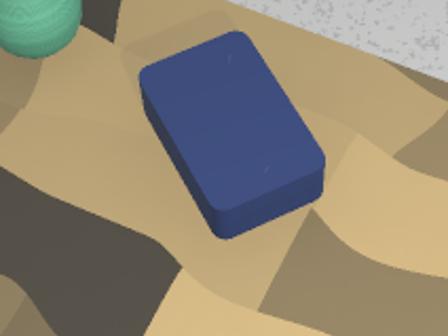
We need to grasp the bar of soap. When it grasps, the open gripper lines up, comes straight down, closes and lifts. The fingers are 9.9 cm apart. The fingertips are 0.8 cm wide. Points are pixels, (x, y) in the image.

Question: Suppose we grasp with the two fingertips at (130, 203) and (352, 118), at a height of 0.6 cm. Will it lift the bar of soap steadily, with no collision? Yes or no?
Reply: Yes
